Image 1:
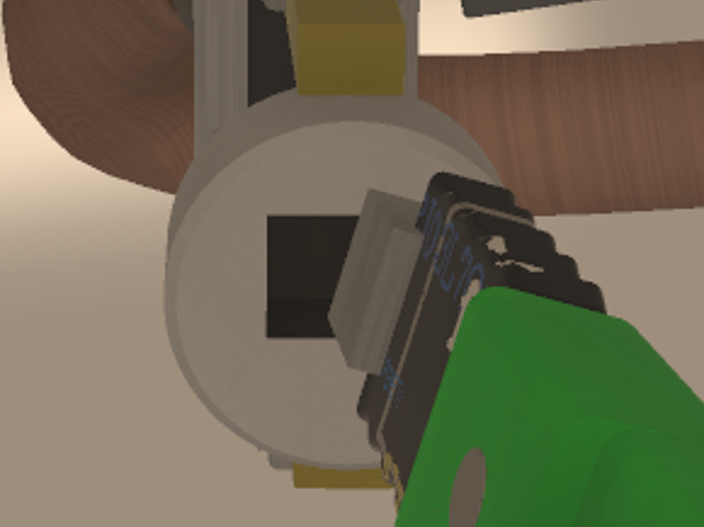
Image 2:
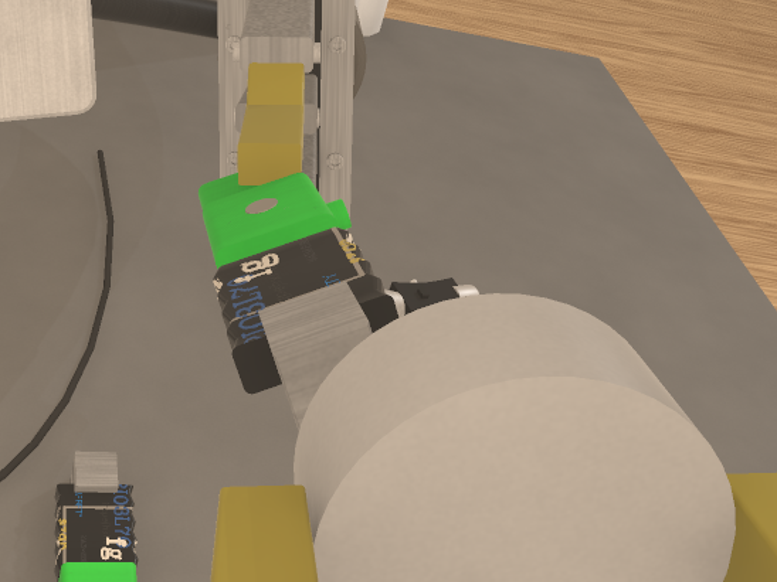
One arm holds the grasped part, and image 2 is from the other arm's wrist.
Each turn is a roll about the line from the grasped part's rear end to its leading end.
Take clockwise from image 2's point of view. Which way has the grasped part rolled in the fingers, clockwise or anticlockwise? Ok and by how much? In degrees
17° anticlockwise
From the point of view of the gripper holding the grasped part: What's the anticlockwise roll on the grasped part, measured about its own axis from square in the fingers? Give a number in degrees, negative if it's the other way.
-17
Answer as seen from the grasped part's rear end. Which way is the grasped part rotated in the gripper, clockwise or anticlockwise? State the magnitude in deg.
17° clockwise
